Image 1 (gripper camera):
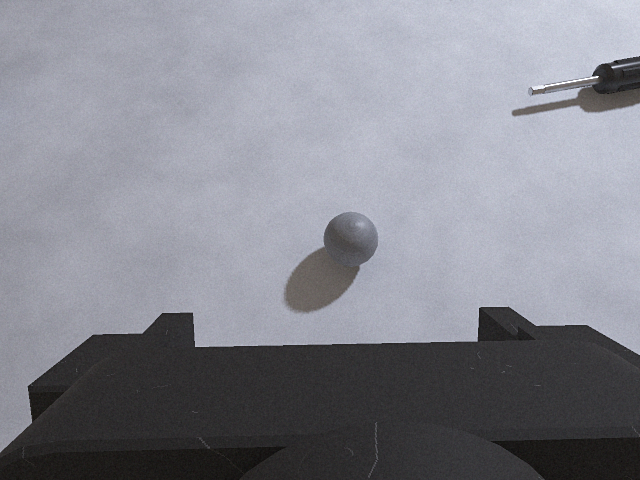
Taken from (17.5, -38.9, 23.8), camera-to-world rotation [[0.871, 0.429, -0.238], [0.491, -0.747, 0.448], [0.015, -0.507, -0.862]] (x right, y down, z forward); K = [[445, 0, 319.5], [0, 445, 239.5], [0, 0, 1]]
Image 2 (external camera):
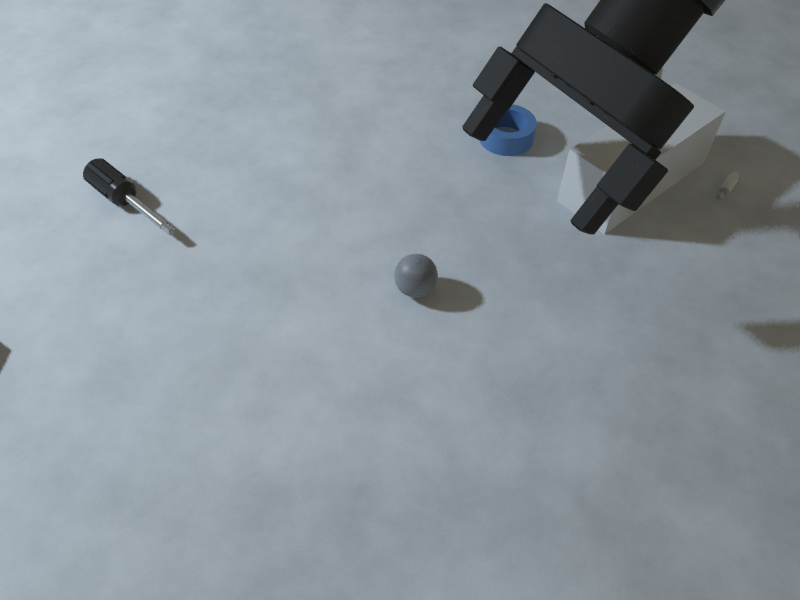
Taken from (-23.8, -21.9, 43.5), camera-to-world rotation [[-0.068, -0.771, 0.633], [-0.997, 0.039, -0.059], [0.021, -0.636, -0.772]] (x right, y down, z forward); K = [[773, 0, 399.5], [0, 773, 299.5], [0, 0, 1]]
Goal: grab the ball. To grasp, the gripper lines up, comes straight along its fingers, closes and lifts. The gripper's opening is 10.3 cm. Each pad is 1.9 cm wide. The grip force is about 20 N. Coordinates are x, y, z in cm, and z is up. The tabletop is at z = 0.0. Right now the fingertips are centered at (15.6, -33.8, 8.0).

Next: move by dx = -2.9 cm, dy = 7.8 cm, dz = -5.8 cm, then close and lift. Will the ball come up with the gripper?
Yes.

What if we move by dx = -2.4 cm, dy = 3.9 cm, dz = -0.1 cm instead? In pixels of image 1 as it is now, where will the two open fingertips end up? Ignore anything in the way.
(208, 228) and (452, 225)

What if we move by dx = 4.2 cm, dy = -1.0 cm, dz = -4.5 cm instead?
(285, 439) and (529, 433)

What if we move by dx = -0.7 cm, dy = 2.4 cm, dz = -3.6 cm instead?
(232, 308) and (454, 304)

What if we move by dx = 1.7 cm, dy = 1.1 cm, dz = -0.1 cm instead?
(252, 335) and (529, 329)
